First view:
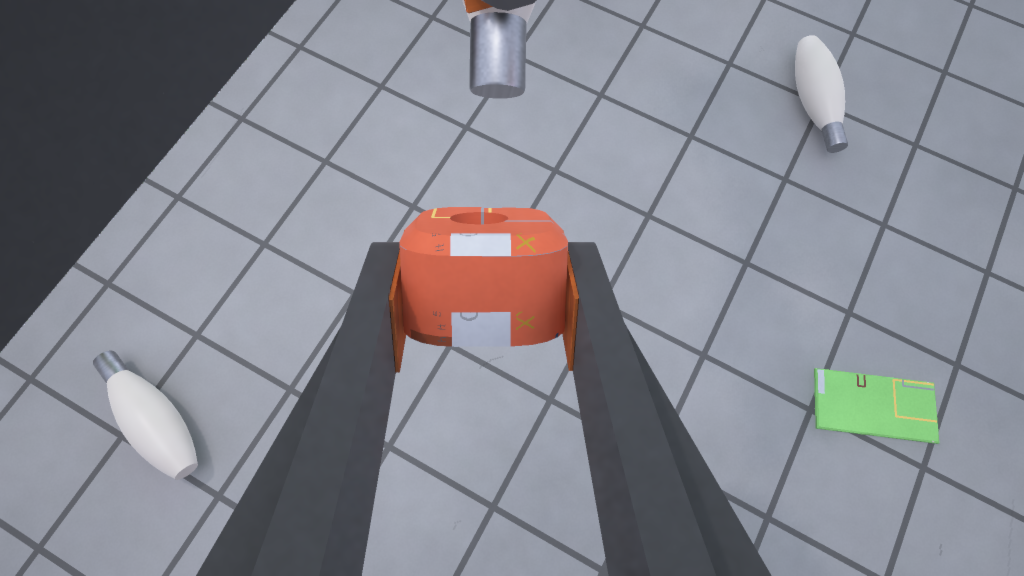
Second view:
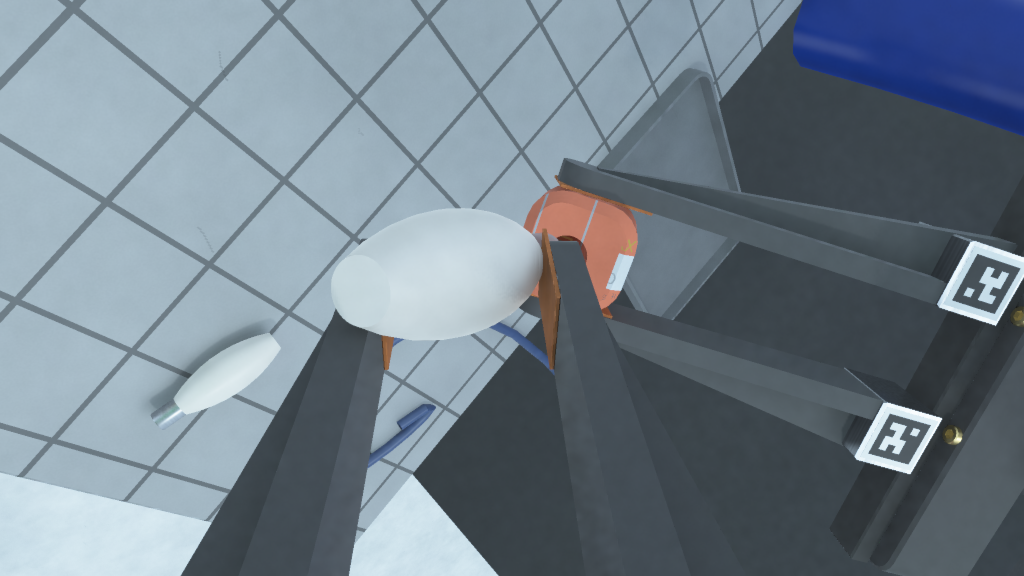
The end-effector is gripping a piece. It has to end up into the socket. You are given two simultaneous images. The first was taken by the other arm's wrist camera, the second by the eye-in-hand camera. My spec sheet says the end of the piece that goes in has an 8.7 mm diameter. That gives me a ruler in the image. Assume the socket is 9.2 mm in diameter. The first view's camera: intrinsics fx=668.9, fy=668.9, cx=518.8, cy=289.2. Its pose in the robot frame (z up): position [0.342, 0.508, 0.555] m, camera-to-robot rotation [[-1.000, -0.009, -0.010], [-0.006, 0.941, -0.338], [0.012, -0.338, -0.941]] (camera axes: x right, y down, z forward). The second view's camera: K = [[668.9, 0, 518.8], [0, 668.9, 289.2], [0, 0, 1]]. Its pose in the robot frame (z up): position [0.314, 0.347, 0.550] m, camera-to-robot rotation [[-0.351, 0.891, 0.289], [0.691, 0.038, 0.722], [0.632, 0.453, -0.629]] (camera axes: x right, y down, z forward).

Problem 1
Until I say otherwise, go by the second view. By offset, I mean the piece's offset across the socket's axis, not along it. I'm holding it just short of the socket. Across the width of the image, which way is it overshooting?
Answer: To the left.

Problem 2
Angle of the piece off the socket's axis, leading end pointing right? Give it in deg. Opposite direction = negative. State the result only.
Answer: 15

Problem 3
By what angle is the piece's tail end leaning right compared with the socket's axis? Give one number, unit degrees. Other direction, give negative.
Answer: -15

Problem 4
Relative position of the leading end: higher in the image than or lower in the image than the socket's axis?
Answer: Higher

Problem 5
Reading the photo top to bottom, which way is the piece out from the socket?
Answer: Toward the top

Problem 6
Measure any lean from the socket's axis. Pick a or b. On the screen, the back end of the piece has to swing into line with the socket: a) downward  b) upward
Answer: a
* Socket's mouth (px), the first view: [479, 217]
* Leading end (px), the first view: [497, 91]
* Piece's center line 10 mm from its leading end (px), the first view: [498, 26]
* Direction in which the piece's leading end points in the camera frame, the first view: [-0.02, 1.00, 0.03]
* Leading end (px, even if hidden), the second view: [543, 254]
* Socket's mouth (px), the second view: [566, 255]
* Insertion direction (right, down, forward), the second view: [0.16, -0.25, 0.96]
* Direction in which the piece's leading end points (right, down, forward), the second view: [0.41, -0.12, 0.90]
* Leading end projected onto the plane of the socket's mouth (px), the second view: [554, 237]
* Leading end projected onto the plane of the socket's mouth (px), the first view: [497, 213]

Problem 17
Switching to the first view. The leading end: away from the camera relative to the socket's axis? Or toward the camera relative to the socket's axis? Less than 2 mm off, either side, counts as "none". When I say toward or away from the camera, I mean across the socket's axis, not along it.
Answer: Away

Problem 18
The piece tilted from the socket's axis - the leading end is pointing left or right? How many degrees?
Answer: Left, 1°

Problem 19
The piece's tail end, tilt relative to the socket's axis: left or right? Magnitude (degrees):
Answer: Right, 1°
